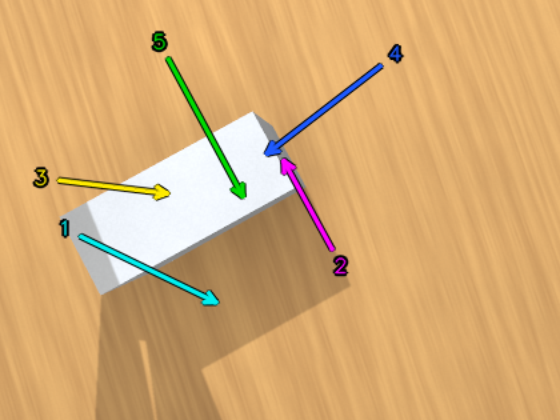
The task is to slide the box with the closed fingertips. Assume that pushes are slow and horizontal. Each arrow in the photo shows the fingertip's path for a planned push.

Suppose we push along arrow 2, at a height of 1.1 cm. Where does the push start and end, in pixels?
From (332, 249) to (283, 160)

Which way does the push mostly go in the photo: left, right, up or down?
up

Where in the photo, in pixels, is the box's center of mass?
(197, 200)

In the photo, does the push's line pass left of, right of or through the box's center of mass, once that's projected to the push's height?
Right of it

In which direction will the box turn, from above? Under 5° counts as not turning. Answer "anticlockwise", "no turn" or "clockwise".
anticlockwise
